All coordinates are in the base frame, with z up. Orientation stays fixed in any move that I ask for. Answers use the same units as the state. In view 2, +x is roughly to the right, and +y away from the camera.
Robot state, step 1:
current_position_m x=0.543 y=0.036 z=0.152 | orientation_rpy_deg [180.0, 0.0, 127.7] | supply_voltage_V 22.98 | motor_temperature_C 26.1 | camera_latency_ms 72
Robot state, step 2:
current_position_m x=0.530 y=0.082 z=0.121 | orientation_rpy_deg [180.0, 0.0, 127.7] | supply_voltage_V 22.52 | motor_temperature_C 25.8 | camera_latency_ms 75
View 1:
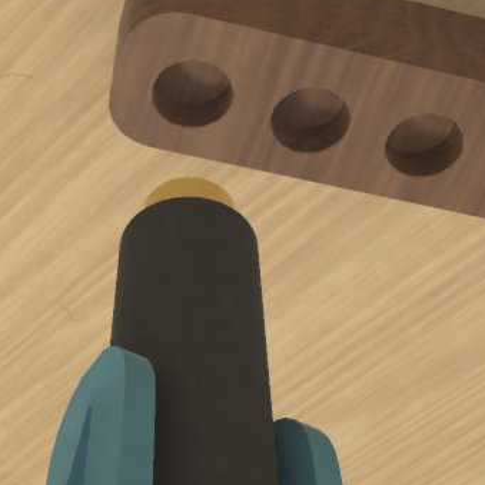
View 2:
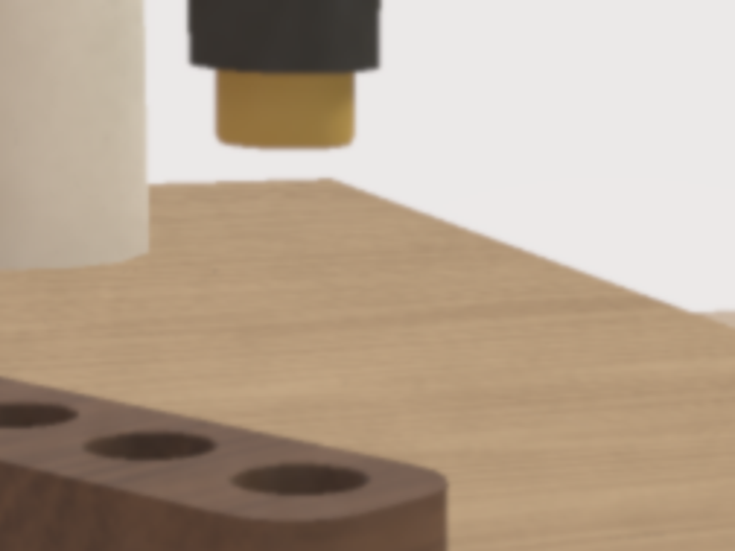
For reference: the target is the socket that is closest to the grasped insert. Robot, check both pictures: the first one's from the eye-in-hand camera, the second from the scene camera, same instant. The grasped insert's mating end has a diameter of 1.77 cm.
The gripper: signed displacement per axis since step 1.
x=-0.013 y=0.046 z=-0.031
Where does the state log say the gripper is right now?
x=0.530 y=0.082 z=0.121
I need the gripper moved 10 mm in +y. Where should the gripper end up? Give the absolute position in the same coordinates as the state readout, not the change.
x=0.530 y=0.092 z=0.121
